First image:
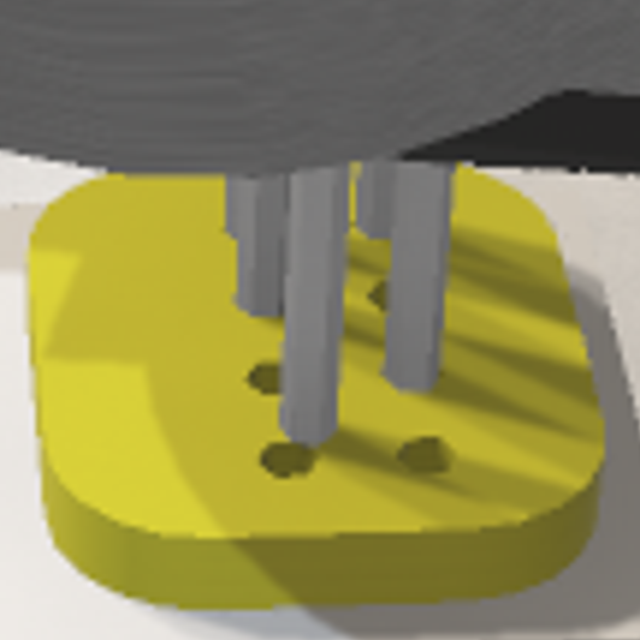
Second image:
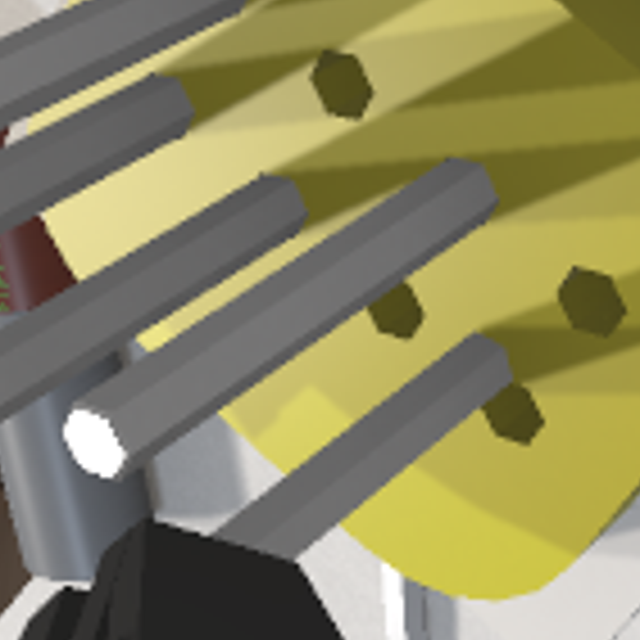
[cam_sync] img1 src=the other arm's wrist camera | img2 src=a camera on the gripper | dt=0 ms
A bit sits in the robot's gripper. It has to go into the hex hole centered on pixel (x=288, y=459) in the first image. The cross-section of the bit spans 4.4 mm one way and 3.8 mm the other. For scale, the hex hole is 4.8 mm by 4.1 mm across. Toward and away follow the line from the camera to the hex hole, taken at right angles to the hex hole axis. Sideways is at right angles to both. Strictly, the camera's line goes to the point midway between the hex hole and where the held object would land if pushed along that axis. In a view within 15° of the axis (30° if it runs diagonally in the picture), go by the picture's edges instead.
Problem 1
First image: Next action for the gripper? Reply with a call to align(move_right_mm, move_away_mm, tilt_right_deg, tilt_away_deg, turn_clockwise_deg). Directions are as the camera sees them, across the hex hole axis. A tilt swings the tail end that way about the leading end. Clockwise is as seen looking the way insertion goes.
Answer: align(-1.4, -3.4, 0, 0, -13)
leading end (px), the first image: [307, 431]
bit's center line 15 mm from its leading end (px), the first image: [316, 269]
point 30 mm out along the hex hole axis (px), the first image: [304, 125]
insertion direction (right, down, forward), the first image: [-0.02, 0.77, 0.64]
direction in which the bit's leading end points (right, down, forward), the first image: [-0.02, 0.77, 0.64]
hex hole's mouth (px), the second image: [511, 412]
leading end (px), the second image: [485, 361]
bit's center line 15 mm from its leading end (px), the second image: [344, 473]
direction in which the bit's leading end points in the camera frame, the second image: [0.55, -0.45, 0.70]
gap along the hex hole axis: 0.1 mm
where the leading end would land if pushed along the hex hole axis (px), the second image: [486, 360]
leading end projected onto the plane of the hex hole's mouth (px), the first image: [307, 432]
